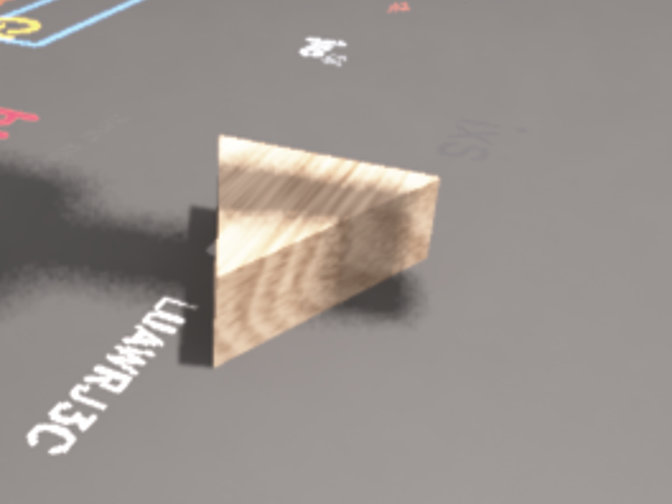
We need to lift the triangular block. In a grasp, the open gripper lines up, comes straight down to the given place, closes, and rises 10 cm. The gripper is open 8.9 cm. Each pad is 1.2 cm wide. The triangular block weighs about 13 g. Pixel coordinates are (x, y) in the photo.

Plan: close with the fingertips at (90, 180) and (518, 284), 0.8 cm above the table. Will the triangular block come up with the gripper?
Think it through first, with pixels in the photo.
Way in: clear.
The fingers overlap it by 1.0 cm from their tips.
Width at the pads: 3.8 cm
Once gripped, the pads press on it about 25° from head-on.
Weight: about 13 g
Center of mass: (290, 231), 0.3 cm horizontally from the middle of where it's gripped
The pads can hold that.
Answer: Yes
